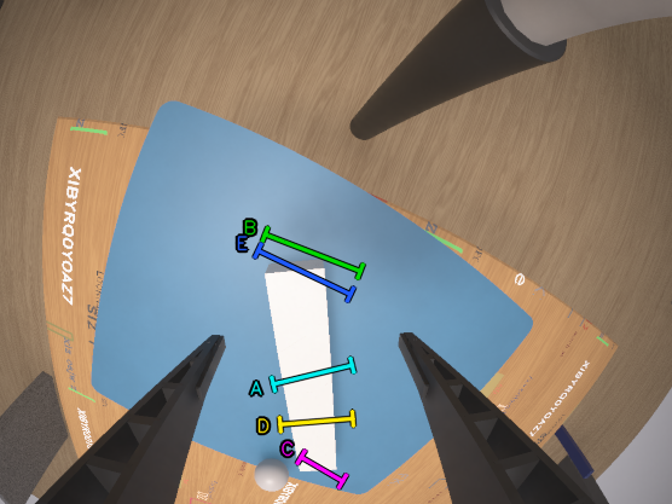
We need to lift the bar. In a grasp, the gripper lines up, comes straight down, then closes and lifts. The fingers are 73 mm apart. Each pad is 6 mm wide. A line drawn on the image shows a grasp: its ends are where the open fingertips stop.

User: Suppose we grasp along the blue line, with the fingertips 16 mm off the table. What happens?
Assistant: It slips out as the fingers close.
